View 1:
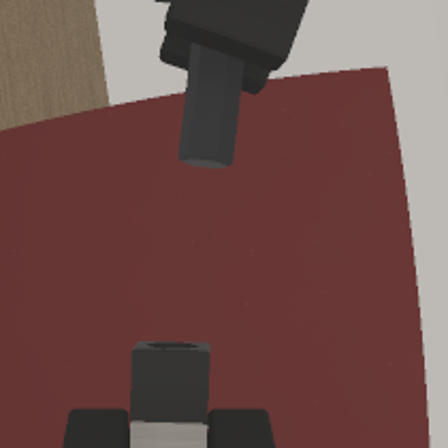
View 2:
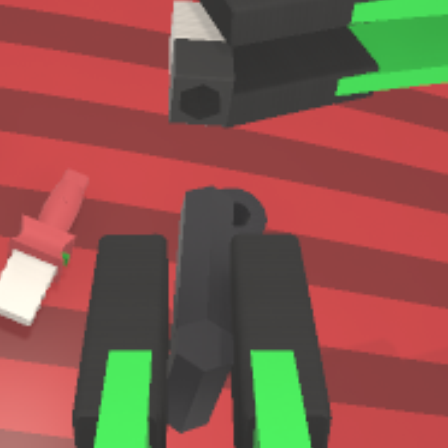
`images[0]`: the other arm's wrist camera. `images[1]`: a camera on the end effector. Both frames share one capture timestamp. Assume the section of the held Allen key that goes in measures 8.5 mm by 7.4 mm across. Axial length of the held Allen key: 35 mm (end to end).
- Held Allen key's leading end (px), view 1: (204, 163)
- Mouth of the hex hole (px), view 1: (172, 345)
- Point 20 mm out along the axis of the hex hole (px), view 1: (175, 217)
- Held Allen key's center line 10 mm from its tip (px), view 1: (211, 102)
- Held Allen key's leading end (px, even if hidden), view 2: (206, 203)
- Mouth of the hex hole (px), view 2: (201, 102)
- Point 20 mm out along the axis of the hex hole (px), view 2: (203, 182)
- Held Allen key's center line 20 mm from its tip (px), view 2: (202, 300)
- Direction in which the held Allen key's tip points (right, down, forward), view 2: [0.07, -0.78, 0.63]
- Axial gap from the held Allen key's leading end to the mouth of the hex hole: 28.5 mm
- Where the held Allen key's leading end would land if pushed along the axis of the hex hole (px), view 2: (202, 84)
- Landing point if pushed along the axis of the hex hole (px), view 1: (200, 346)
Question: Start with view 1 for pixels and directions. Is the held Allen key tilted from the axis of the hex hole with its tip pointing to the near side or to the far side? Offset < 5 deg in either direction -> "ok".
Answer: ok
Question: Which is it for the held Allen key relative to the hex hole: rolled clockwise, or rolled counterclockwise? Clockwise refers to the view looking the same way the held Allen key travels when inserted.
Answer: Clockwise
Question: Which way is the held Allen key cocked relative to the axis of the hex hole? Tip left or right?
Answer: Left
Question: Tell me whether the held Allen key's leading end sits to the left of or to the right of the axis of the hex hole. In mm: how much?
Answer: 4.3 mm right
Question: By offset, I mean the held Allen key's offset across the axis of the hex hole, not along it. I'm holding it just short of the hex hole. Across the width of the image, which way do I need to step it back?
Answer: To the left.
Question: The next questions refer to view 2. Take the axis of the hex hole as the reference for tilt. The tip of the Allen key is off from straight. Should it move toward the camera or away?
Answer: toward
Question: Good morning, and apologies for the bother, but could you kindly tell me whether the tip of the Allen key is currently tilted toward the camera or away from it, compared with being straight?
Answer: Away
